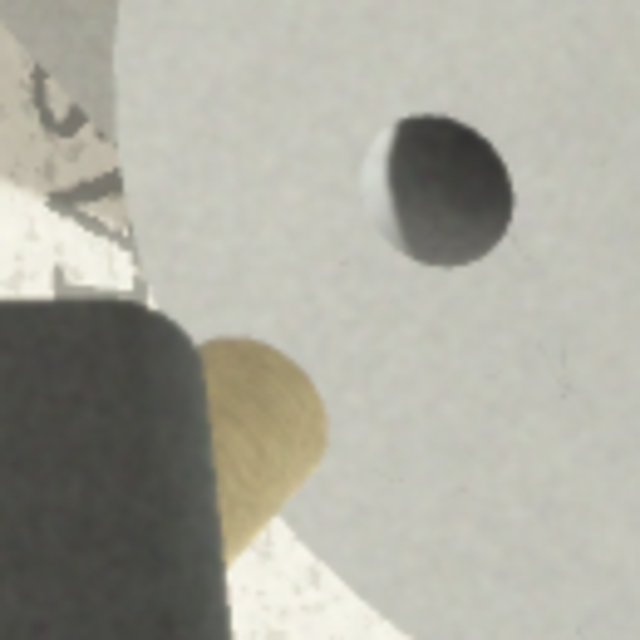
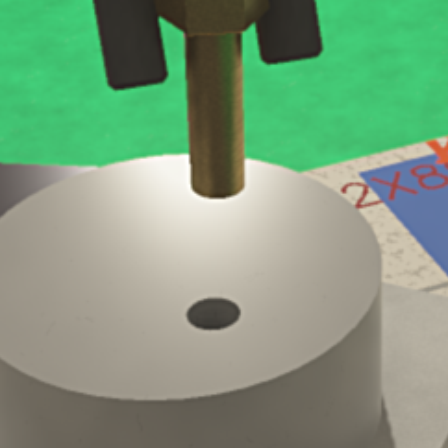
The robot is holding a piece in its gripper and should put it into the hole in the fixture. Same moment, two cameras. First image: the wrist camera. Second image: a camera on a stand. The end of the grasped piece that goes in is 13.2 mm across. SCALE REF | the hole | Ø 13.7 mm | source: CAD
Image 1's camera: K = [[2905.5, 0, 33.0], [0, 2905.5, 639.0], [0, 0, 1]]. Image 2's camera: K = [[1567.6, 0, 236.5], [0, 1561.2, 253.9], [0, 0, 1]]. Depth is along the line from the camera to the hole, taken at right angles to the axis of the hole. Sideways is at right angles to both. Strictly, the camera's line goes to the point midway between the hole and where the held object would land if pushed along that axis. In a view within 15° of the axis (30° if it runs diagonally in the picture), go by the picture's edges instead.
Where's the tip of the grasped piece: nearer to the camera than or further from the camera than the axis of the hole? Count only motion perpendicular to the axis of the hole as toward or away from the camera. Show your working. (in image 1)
Image 1: tip at [248, 415], hole at [436, 191]
Image 2: tip at [217, 184], hole at [213, 313]
Let g be the gap along the axis, d the offset away from image 1's camera, and s the offset downward in image 1
s ≈ 2.1 mm
In image 1 it looks 21.6 mm out along the axis: 0.51 g + 0.86 d - 0.01 s = 21.6
In image 2 it looks 30.7 mm out along the axis: 0.8 g - 0.26 d + 0.54 s = 30.7
Solving: g = 37.8 mm, d = 2.7 mm
So: Further
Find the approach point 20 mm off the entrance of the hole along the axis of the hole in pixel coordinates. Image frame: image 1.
[343, 282]
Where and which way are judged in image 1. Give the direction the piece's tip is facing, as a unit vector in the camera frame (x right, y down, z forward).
[0.47, -0.50, 0.72]
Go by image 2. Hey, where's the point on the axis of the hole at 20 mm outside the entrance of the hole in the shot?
[208, 248]
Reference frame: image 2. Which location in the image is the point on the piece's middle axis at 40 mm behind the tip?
[212, 33]
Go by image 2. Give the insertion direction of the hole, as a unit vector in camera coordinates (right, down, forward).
[0.05, 0.82, 0.57]
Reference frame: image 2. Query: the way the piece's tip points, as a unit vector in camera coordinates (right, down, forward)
[0.02, 0.82, 0.57]
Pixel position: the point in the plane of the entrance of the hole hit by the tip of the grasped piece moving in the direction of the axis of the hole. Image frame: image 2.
[226, 311]
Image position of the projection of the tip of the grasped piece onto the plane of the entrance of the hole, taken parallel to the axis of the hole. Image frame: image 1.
[433, 228]
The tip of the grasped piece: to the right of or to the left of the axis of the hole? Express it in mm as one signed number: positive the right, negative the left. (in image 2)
3.3
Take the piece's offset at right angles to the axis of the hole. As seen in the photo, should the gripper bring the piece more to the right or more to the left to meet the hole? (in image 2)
It should bring it more to the left.
